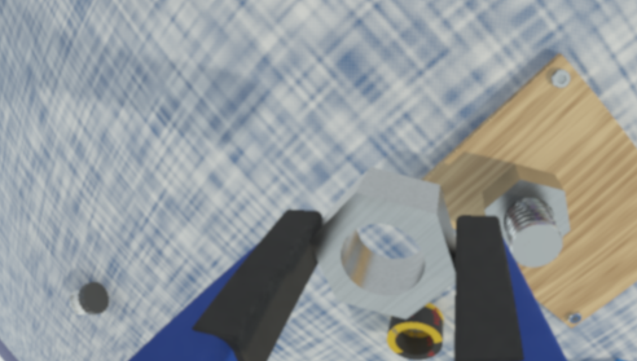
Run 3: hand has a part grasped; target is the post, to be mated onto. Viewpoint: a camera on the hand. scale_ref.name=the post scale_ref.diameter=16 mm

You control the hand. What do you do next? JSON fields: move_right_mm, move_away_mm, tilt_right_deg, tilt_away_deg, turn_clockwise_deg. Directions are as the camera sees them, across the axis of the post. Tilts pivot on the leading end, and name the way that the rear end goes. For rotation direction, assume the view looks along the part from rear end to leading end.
{"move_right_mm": 35.3, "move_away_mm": 20.4, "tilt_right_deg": 0, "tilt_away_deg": 2, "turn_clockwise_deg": 0}
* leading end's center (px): [392, 227]
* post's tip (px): [537, 246]
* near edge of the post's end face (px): [537, 224]
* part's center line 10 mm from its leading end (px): [385, 251]
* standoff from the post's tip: 19.4 mm
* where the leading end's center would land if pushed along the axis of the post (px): [403, 190]
